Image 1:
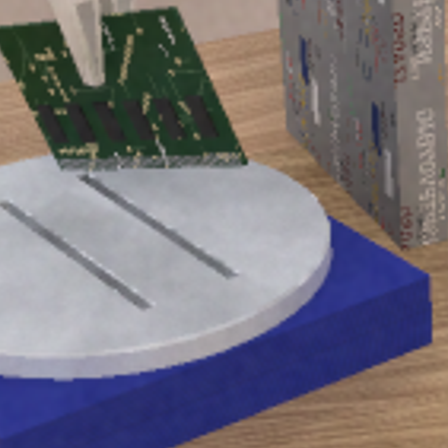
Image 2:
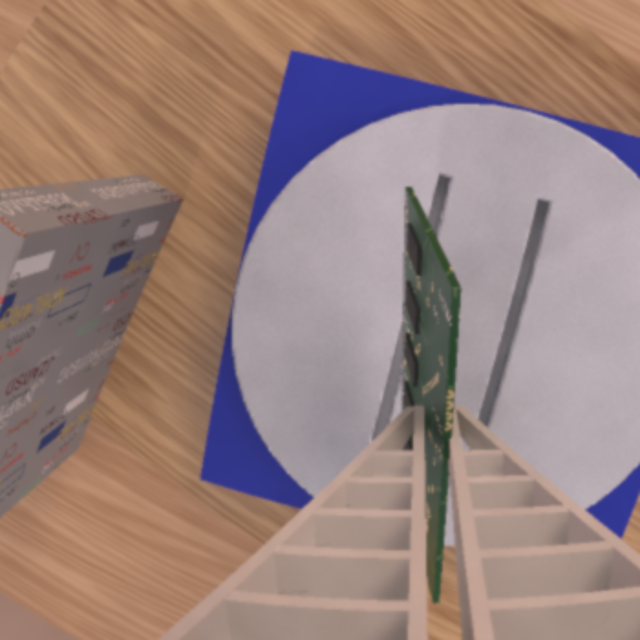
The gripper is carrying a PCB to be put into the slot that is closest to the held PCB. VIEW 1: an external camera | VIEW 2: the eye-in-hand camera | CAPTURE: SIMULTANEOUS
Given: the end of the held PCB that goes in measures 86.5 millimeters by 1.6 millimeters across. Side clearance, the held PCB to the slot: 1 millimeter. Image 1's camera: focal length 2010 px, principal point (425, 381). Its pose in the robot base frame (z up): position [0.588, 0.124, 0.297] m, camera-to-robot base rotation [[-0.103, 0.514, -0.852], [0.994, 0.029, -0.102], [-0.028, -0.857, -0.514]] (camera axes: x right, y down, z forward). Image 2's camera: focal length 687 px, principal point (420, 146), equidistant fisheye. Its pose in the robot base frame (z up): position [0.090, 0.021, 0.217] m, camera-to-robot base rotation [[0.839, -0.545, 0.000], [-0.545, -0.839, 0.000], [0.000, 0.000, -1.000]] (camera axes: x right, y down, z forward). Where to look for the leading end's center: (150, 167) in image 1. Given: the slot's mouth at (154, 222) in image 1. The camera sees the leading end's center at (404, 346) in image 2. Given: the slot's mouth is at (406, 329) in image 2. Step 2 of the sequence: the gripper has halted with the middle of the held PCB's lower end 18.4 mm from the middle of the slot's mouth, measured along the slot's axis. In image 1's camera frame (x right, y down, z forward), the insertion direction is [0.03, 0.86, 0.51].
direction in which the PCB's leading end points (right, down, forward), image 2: [-0.18, -0.29, 0.94]
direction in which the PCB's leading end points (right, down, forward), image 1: [0.36, 0.82, 0.44]

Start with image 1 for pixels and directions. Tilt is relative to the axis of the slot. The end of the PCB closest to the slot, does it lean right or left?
It leans right.
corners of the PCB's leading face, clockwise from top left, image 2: (404, 194), (411, 194), (405, 464), (400, 464)

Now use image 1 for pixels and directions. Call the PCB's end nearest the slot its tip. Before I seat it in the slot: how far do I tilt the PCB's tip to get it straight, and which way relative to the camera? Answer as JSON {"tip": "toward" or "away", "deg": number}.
{"tip": "away", "deg": 6}

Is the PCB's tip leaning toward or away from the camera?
It's leaning toward the camera.

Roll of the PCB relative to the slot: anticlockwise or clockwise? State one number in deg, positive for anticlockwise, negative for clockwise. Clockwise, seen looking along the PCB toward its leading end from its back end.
14
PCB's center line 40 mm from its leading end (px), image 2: (436, 450)
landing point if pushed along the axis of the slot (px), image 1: (156, 223)
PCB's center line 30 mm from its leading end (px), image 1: (106, 77)
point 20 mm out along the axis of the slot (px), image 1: (148, 161)
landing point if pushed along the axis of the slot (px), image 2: (406, 327)
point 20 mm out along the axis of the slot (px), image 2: (404, 350)

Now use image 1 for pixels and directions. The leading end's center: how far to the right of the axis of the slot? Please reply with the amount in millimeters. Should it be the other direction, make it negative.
0.4

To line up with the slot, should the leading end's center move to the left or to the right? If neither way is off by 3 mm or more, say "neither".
neither
